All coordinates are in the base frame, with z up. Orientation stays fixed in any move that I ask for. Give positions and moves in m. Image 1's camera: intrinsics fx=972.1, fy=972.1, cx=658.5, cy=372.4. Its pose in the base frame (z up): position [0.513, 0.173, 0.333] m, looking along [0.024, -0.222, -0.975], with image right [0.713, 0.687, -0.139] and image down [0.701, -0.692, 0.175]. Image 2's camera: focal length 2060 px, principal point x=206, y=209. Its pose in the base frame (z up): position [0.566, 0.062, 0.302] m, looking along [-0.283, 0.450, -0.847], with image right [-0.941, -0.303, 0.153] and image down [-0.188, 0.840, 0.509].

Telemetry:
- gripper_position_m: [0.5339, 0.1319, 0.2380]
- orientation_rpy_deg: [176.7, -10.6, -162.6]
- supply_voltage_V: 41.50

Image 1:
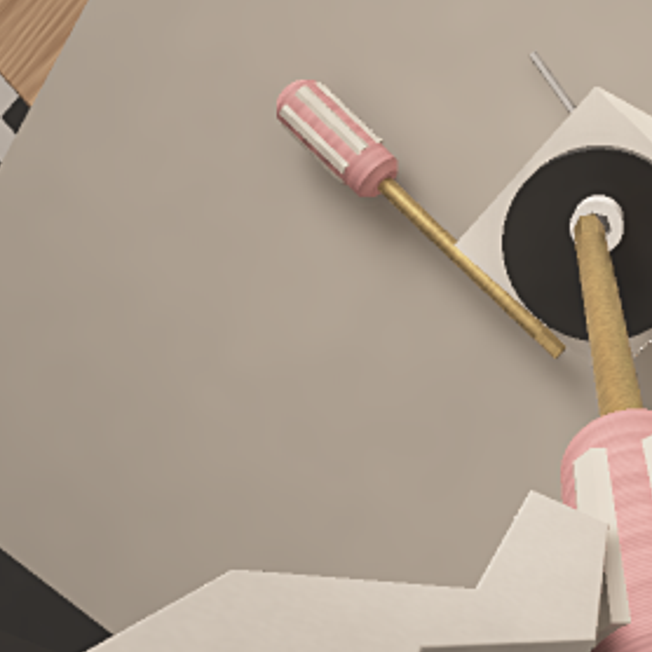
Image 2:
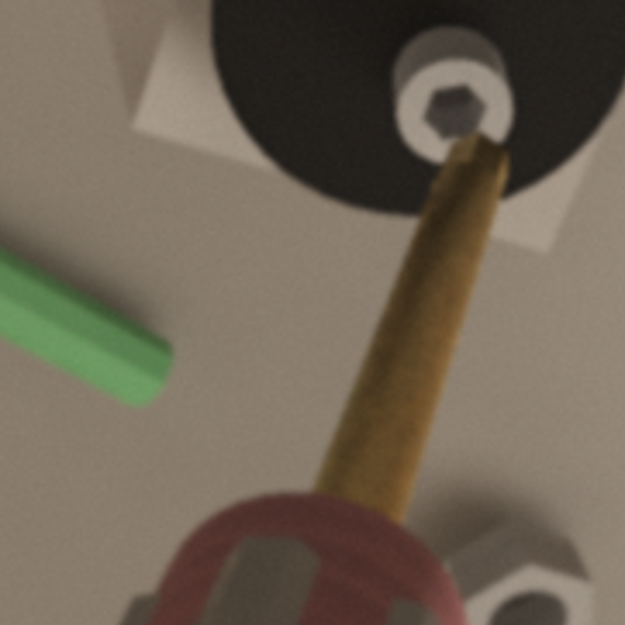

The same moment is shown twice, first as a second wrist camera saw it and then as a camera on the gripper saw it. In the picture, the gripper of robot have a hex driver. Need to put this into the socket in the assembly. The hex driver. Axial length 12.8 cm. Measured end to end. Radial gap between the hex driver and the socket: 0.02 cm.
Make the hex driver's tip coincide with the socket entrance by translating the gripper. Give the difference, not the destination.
[0.0001, -0.0004, -0.0090]
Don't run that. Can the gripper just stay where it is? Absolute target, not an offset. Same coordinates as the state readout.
[0.5339, 0.1319, 0.2380]
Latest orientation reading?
[176.7, -10.6, -162.6]
